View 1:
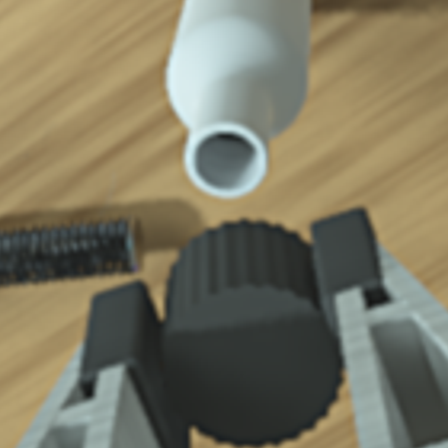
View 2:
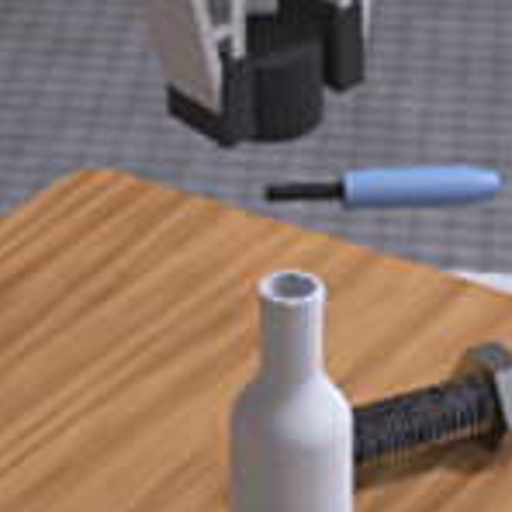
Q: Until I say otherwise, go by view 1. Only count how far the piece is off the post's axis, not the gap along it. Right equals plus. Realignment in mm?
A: -4.3 mm

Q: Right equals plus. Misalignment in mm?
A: 4.3 mm

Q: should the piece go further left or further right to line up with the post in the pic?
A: further left

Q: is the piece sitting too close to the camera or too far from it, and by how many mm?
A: too close to the camera, 2.1 mm

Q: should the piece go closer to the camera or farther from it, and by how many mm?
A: farther from the camera, 2.1 mm

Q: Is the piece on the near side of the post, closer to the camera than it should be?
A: Yes

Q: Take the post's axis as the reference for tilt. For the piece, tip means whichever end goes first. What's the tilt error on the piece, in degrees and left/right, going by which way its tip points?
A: 4° left

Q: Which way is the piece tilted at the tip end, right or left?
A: Left

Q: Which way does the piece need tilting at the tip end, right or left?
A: Right

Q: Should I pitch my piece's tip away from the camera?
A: No.
